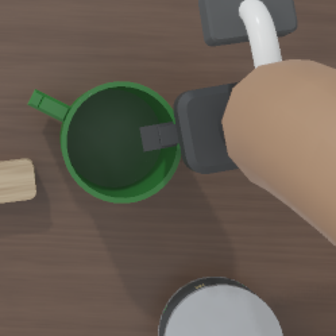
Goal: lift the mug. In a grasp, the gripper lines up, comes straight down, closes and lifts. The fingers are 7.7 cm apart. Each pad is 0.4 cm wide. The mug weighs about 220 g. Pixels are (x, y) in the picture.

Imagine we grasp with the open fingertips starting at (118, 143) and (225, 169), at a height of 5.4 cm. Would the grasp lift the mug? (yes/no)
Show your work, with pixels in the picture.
Way in: clear.
The fingers overlap it by 3.2 cm from their tips.
Width at the pads: 0.3 cm
Once gripped, the pads press on it head-on.
Weight: about 220 g
Center of mass: (108, 135), 4.5 cm horizontally from the middle of where it's gripped
The pads can hold that.
Answer: yes
